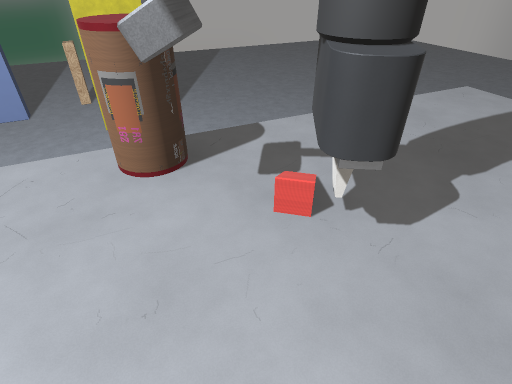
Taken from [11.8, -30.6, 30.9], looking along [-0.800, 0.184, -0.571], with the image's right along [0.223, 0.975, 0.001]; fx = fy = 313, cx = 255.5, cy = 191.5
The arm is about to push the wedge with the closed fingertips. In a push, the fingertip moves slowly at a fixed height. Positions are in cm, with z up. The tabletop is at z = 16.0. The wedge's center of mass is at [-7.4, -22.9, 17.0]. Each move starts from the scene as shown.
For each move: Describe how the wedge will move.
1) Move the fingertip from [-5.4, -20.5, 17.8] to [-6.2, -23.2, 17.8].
It slides, and turns clockwise by about 15° (seen from above).
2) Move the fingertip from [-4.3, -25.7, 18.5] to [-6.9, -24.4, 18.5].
It slides, and turns clockwise by about 20° (seen from above).
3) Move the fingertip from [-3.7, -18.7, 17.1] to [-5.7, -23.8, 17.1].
It slides, and turns clockwise by about 30° (seen from above).
